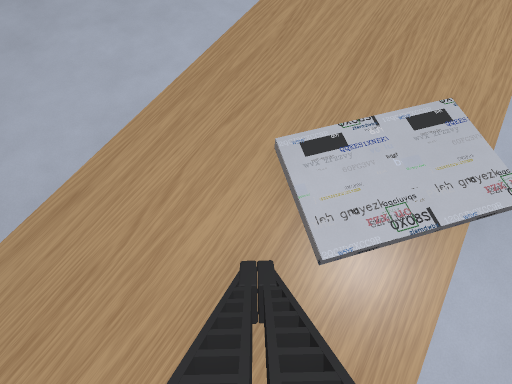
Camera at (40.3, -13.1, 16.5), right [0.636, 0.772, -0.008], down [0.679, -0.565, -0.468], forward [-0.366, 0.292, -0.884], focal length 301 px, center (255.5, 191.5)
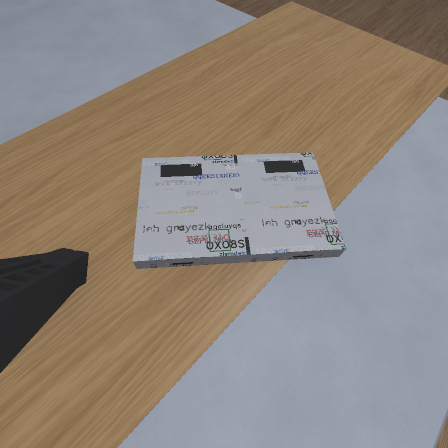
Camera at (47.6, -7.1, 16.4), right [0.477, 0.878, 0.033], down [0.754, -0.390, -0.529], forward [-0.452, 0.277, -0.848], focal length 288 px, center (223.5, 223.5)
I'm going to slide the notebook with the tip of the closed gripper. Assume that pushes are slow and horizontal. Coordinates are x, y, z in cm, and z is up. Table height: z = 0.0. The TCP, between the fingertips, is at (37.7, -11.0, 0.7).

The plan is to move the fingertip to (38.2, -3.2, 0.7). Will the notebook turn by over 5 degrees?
No.
